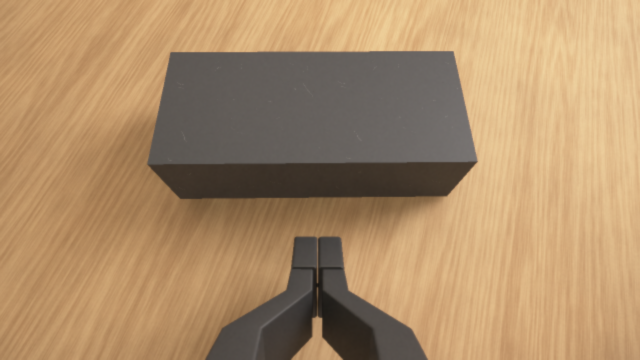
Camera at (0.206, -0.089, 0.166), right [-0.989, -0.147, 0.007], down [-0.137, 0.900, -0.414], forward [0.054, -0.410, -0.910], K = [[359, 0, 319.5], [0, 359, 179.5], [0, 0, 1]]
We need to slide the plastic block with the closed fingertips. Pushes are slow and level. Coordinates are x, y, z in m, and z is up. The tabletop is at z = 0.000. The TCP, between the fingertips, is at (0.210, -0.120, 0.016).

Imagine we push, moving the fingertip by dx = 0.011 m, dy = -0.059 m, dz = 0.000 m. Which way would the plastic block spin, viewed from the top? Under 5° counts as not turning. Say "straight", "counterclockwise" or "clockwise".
straight
